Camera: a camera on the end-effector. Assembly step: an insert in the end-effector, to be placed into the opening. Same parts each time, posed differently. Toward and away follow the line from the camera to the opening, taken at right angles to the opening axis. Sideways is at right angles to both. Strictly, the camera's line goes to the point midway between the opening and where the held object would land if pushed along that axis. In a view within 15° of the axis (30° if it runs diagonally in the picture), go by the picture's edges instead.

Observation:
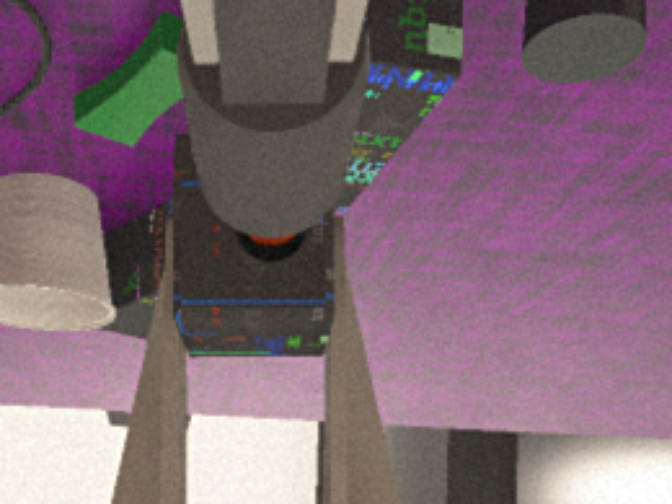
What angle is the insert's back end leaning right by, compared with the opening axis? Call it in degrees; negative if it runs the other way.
0

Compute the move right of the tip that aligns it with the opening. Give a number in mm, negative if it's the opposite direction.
0

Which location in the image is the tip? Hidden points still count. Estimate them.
(271, 212)

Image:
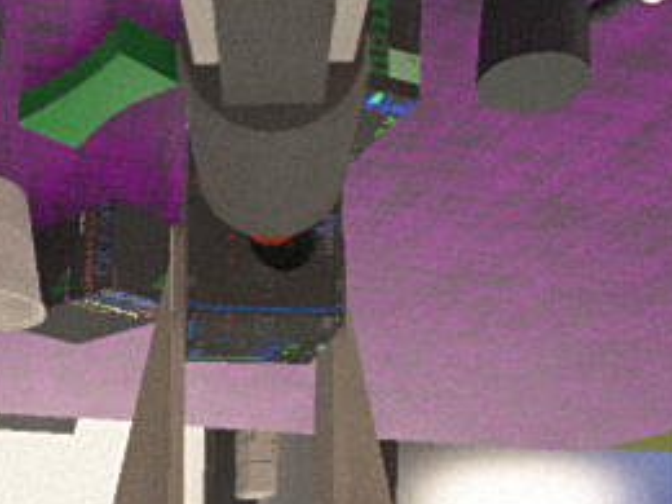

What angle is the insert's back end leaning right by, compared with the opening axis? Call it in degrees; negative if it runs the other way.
-7

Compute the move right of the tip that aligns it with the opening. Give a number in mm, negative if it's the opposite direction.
4

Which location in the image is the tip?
(271, 212)

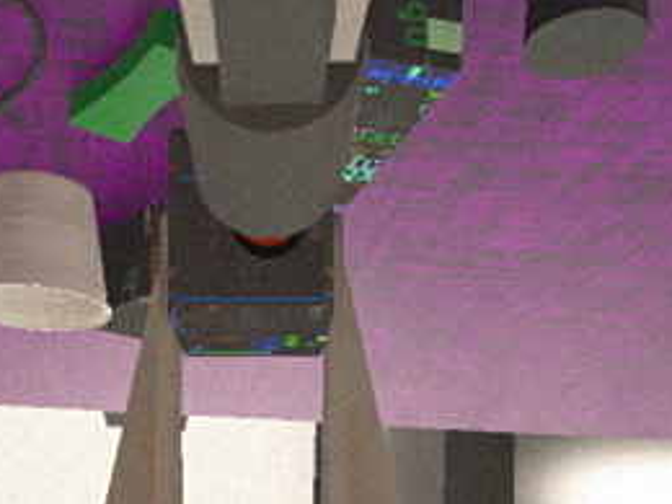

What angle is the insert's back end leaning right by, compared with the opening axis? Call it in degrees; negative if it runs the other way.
0

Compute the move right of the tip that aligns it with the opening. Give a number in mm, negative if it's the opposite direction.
0

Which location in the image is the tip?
(268, 213)

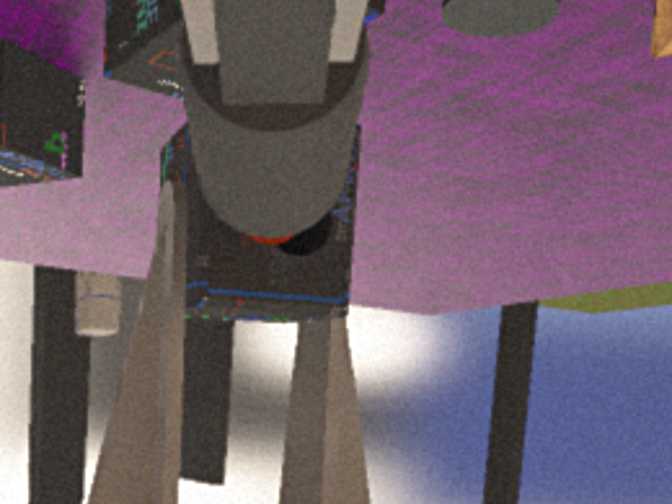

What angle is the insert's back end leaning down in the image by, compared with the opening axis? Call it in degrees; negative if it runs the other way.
-18

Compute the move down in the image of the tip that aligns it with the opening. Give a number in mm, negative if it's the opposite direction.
3

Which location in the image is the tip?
(271, 212)

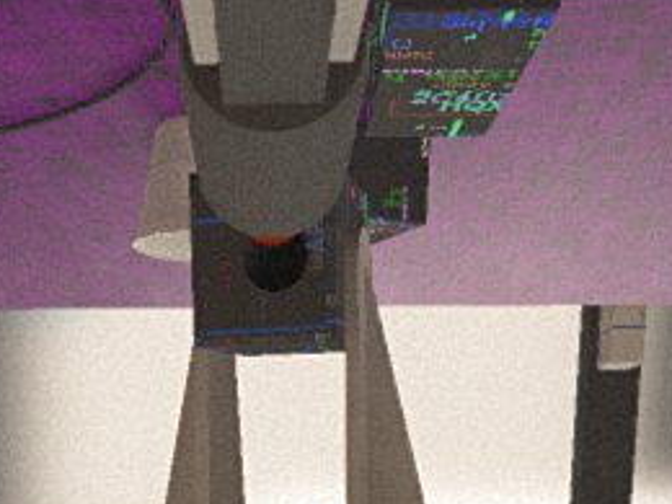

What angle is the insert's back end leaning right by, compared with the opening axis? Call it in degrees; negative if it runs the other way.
16

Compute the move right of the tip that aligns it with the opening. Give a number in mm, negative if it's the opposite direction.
-4

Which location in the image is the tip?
(271, 212)
